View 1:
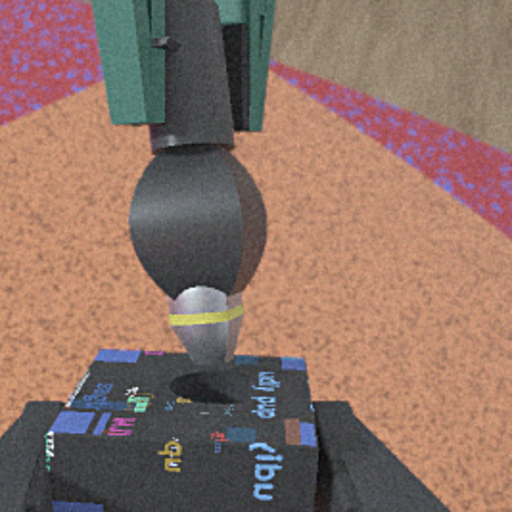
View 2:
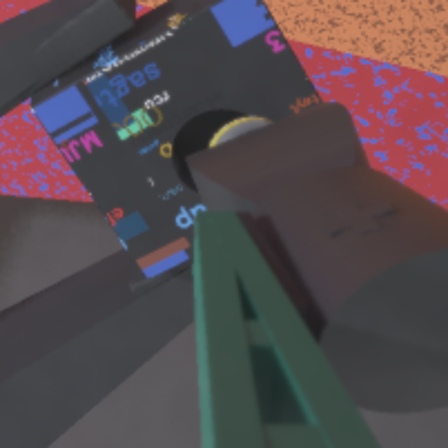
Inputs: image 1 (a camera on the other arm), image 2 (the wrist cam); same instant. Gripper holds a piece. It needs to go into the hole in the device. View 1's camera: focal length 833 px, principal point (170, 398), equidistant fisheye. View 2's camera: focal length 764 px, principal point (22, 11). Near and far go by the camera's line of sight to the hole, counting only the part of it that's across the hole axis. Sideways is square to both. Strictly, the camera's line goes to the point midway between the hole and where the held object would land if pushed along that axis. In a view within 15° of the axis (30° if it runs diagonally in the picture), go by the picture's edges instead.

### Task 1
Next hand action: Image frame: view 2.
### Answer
Tilt the piece's rear end 8 degrees to the left and 9 degrees further from the camera, pivoting on its tip. Roll it 10 degrees anticlockwise, as seen from its rear end. Move the piece 3.4 mm to the left and 1.0 mm further from the camera. Then push it straight in.
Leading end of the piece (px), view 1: (216, 361)
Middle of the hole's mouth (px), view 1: (218, 386)
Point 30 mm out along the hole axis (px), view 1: (222, 218)
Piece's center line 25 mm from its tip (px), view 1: (202, 222)
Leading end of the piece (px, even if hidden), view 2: (239, 151)
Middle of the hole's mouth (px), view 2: (220, 153)
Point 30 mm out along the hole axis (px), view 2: (256, 248)
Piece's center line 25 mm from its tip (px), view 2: (288, 195)
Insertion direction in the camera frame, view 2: [0.07, -0.27, 0.96]
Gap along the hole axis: 3.5 mm
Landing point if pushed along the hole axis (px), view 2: (236, 142)
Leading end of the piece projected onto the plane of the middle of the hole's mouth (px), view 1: (216, 380)
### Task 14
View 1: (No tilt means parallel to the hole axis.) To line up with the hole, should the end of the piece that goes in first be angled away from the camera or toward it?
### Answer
away
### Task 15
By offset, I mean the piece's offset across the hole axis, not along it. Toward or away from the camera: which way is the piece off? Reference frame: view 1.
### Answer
Away from the camera
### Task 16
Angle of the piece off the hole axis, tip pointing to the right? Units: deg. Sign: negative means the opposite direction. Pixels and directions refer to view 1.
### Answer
8
